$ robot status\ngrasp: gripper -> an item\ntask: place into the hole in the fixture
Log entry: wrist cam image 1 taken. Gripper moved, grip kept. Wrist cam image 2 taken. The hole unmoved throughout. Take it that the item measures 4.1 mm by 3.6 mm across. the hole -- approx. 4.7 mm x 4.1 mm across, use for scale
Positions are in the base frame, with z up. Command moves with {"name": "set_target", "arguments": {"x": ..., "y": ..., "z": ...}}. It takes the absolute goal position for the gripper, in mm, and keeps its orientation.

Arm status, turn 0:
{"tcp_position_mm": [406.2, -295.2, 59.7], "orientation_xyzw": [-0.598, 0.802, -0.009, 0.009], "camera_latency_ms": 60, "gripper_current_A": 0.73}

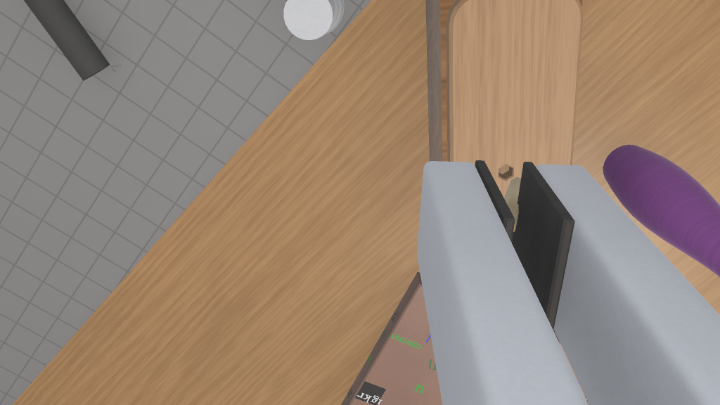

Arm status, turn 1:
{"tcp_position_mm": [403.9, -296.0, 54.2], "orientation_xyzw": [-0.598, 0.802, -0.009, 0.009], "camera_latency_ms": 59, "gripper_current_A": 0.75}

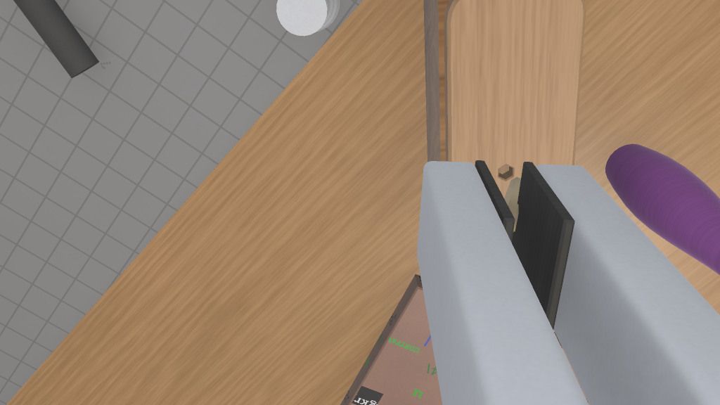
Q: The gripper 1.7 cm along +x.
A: {"name": "set_target", "arguments": {"x": 420.9, "y": -296.0, "z": 54.2}}
